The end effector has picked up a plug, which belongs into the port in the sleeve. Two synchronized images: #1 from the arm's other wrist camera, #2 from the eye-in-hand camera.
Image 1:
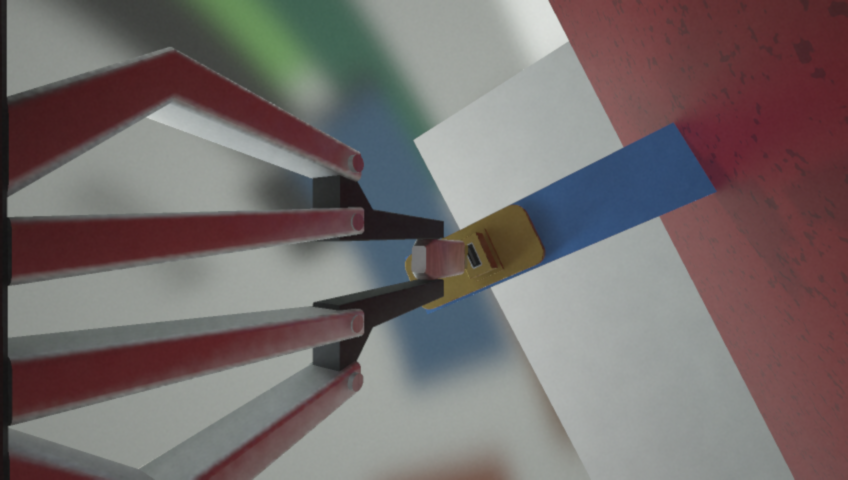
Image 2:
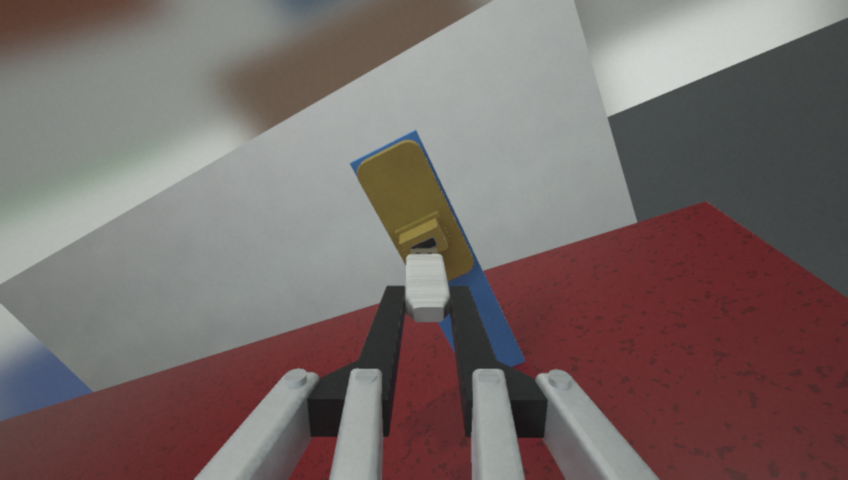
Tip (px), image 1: (463, 256)
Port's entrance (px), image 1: (472, 255)
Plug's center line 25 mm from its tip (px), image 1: (445, 257)
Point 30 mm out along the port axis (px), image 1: (453, 256)
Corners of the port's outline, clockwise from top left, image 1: (464, 247), (471, 243), (481, 264), (473, 268)
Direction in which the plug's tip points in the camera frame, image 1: [0.41, 0.04, 0.91]
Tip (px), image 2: (423, 252)
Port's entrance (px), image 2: (424, 246)
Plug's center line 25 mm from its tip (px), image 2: (425, 276)
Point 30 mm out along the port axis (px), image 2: (426, 272)
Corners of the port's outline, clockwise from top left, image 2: (410, 247), (433, 237), (437, 245), (415, 255)
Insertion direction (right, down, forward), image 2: [-0.04, -0.34, 0.94]
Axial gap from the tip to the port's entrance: 11.5 mm
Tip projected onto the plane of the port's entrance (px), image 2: (422, 243)
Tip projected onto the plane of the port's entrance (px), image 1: (470, 256)
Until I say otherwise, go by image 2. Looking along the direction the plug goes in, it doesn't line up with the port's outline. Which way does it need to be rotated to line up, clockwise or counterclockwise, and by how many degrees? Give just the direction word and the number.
counterclockwise 26
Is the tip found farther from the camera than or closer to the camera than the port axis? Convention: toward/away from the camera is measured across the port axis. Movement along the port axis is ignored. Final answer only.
Closer
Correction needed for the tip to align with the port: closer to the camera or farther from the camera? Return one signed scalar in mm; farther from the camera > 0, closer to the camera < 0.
+1.3
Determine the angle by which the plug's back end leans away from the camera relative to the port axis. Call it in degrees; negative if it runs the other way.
0
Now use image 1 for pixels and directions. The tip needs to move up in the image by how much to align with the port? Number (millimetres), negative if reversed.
+0.5
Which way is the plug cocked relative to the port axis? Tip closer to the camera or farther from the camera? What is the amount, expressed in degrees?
0 degrees
